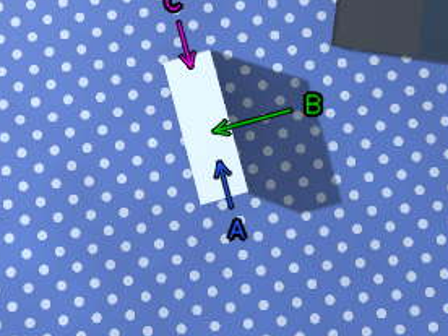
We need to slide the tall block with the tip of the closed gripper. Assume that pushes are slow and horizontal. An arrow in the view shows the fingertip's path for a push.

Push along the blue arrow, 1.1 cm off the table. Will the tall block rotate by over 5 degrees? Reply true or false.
false
